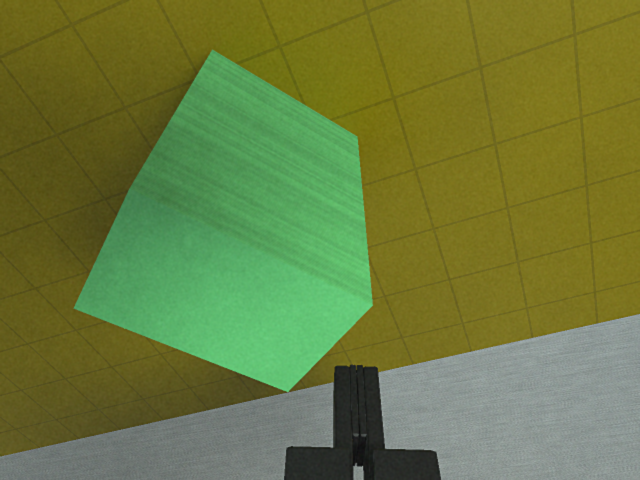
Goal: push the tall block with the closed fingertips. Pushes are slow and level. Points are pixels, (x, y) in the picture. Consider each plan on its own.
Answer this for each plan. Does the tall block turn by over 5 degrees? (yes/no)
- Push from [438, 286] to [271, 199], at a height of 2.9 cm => no
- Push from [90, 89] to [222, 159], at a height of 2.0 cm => no
